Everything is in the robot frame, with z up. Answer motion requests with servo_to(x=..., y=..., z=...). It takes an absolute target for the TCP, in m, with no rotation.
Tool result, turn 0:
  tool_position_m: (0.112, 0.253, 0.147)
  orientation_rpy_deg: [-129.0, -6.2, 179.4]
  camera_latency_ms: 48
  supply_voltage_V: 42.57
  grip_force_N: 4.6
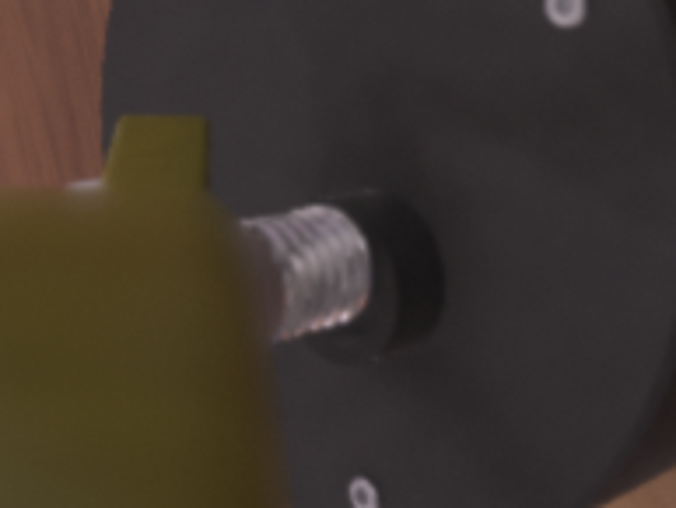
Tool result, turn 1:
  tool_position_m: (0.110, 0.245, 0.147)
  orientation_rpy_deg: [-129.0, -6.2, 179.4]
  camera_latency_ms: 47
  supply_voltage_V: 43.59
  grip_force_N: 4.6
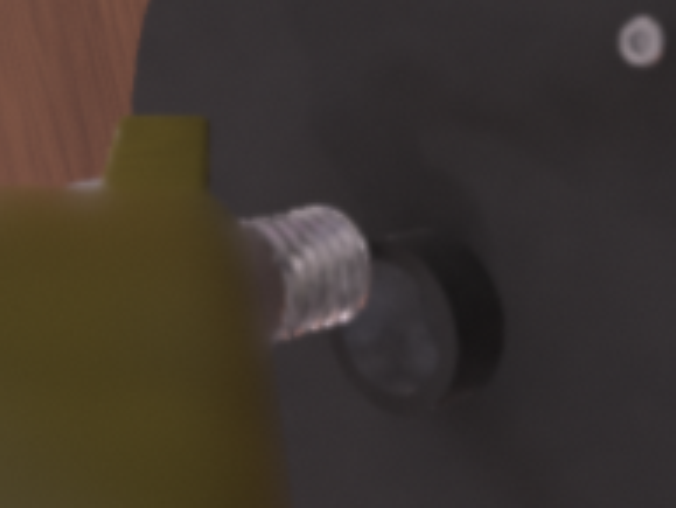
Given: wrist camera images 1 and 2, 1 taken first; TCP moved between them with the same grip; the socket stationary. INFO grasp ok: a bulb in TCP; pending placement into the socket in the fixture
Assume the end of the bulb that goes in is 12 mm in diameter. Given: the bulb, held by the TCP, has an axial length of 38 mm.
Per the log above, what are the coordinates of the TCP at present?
(0.110, 0.245, 0.147)
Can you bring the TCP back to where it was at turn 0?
servo_to(x=0.112, y=0.253, z=0.147)
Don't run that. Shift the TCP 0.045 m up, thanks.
servo_to(x=0.110, y=0.245, z=0.192)
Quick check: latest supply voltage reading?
43.59 V
